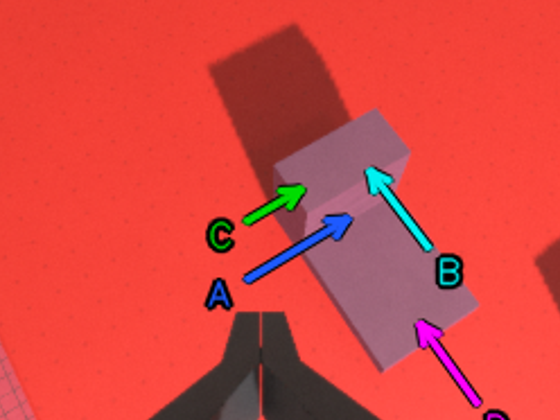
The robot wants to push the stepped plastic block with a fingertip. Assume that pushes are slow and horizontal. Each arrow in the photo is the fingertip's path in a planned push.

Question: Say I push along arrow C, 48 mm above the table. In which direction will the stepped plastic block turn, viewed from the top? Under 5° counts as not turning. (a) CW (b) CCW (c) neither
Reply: a
